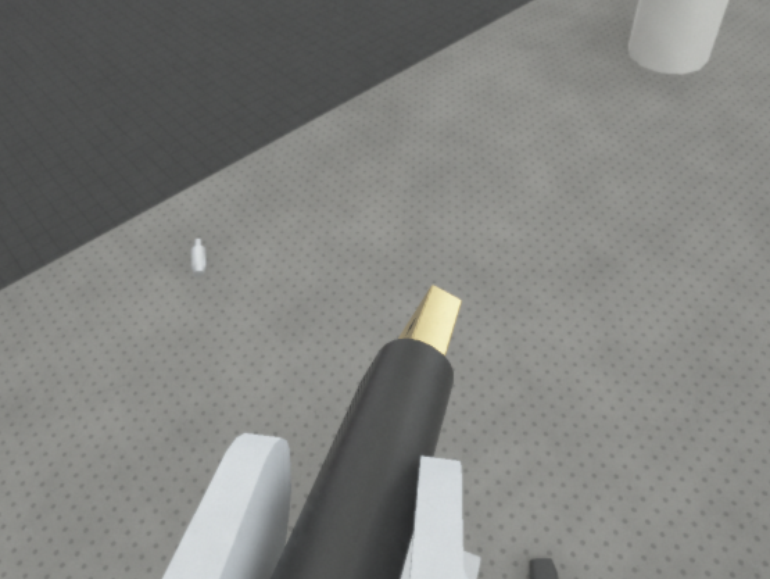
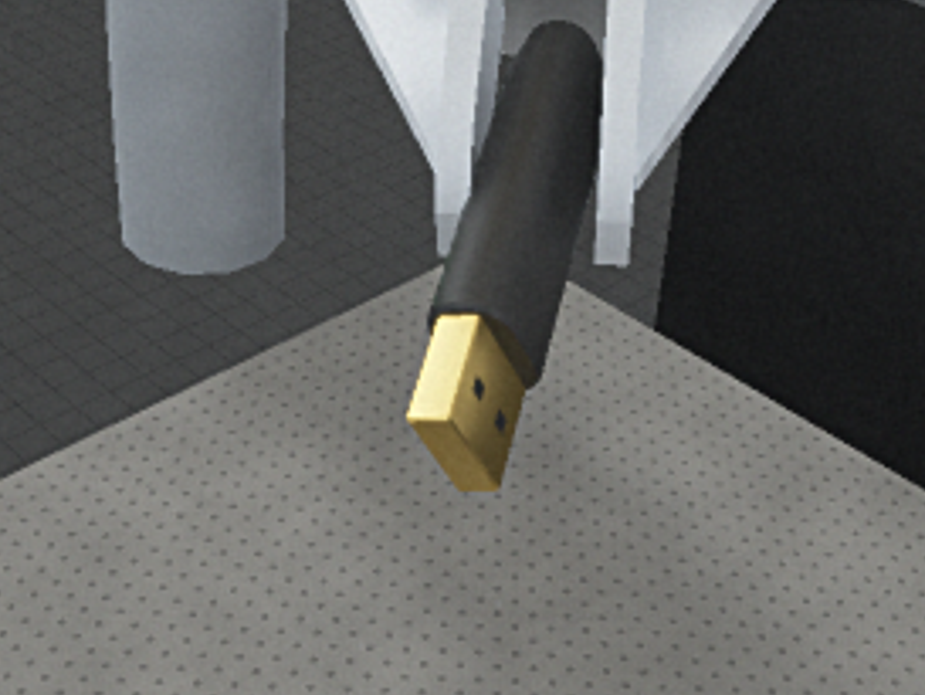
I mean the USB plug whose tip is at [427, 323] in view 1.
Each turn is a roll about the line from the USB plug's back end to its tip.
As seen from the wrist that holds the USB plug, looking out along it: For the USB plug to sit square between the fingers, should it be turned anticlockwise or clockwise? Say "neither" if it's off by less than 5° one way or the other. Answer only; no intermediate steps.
anticlockwise
